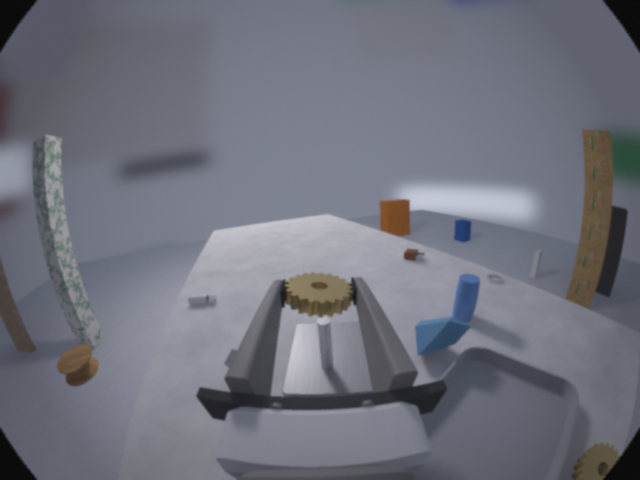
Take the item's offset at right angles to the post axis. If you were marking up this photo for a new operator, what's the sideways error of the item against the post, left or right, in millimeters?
Left, 2.5 mm
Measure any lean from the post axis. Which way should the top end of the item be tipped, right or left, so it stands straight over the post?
It should be tipped left.
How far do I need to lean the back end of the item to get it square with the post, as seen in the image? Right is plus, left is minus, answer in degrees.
-8°
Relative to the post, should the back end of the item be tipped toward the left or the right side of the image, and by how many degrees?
Toward the left side, 8 degrees
